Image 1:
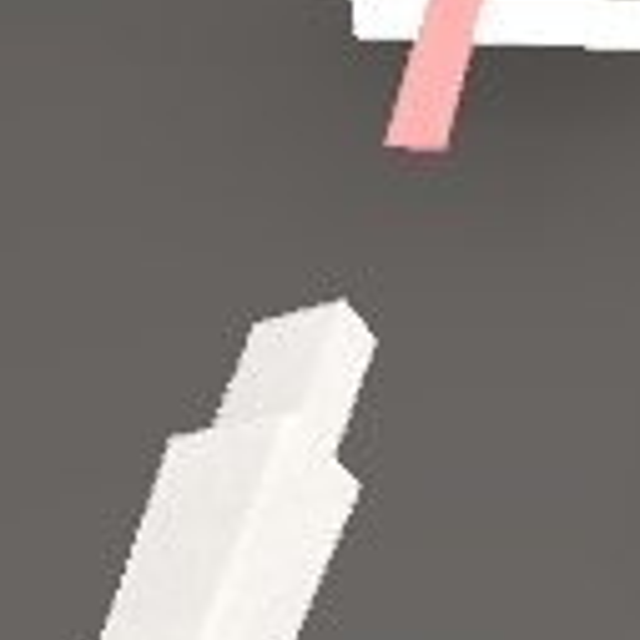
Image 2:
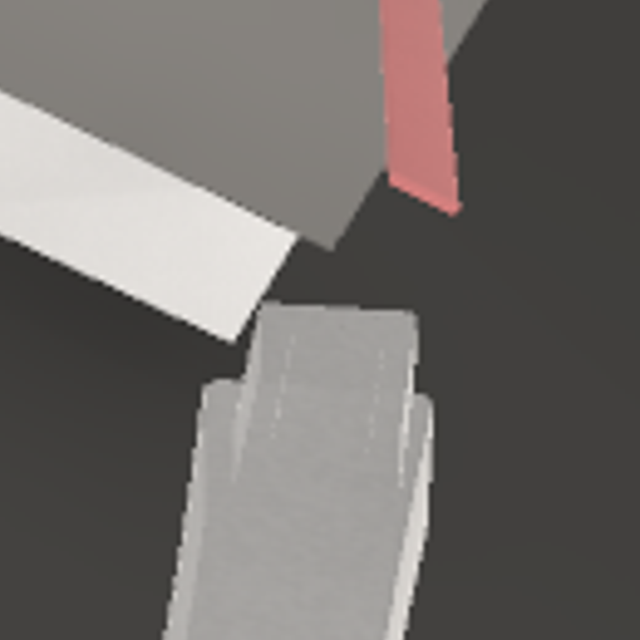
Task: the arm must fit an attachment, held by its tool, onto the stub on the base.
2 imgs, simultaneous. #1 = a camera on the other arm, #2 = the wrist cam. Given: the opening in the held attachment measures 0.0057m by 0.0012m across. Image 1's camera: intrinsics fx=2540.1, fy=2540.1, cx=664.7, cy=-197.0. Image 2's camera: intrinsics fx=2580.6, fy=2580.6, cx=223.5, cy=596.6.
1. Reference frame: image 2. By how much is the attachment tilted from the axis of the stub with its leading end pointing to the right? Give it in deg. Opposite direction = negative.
5

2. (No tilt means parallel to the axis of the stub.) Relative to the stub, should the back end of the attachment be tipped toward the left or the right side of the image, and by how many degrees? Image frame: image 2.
Toward the right side, 5 degrees

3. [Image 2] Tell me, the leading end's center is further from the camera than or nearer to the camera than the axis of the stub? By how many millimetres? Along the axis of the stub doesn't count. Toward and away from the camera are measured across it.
Further, 0.1 mm

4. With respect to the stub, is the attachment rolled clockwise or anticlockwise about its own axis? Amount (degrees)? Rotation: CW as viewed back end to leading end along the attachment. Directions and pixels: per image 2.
Anticlockwise, 28 deg

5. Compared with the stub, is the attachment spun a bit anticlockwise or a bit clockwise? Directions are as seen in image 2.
anticlockwise

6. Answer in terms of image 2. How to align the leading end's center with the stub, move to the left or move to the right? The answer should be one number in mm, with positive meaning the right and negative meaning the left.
5.9

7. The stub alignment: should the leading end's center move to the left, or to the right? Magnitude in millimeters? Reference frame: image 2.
Right, 5.9 mm

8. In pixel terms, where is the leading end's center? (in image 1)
(316,328)

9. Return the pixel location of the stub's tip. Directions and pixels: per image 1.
(415,144)

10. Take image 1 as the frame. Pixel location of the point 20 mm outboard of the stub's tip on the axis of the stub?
(368,312)

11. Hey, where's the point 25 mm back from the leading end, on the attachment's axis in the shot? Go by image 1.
(218,584)

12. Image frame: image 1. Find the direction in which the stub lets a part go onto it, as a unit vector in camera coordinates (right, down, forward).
[0.11, -0.58, 0.81]

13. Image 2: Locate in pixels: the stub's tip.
(423,194)

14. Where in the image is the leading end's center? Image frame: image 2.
(338,341)

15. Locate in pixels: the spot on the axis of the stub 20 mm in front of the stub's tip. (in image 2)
(434,342)

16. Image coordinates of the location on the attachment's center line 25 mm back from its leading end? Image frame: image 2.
(296,574)

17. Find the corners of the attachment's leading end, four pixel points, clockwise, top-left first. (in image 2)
(261,300), (417,309), (414,382), (260,373)

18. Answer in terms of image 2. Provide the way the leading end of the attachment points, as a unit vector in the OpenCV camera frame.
[0.13, -0.58, 0.81]

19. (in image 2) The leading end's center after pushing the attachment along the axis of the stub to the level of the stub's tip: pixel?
(336,200)

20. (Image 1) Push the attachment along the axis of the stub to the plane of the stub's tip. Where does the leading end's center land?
(364,168)

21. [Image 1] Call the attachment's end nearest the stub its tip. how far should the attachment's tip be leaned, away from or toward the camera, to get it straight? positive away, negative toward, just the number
+4°

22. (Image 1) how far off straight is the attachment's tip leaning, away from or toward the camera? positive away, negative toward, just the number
-4°
